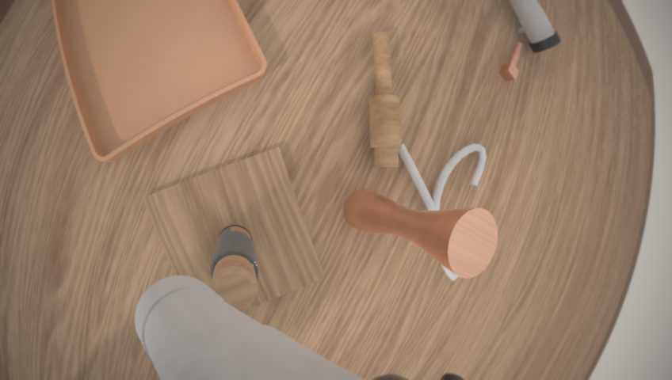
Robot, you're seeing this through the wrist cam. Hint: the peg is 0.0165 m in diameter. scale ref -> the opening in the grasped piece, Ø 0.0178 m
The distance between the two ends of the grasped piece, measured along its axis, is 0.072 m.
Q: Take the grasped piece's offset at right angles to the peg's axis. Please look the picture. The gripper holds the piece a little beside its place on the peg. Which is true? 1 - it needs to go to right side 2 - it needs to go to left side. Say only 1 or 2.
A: 1

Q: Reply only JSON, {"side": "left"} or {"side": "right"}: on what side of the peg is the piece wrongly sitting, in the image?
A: {"side": "left"}

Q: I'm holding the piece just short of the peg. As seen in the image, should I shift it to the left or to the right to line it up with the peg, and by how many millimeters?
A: To the right, 16 mm

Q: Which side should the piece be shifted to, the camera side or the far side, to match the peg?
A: The camera side, 6 mm.

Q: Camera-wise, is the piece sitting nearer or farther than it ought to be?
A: farther

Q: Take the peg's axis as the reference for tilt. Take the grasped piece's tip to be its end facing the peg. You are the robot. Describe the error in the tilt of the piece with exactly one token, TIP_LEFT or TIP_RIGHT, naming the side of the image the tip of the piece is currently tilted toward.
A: TIP_LEFT

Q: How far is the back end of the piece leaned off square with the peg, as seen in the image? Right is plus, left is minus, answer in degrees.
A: 29°
